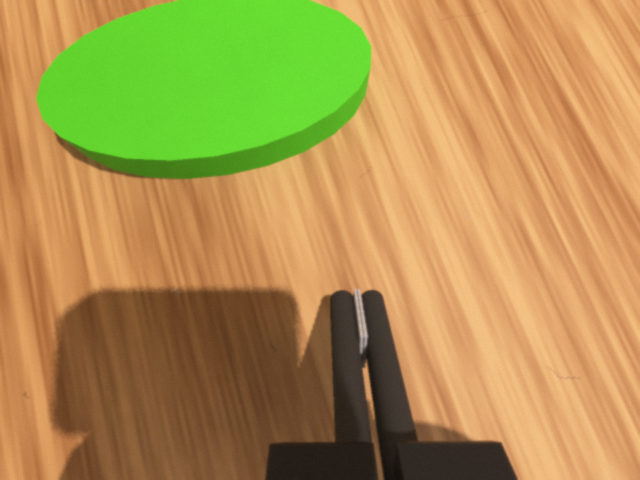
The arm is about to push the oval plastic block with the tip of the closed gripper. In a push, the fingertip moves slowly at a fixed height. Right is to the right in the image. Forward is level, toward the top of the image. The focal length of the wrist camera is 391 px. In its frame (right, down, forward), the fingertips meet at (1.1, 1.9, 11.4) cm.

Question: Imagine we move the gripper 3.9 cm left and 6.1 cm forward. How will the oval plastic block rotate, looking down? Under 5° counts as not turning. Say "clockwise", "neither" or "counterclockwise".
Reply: neither
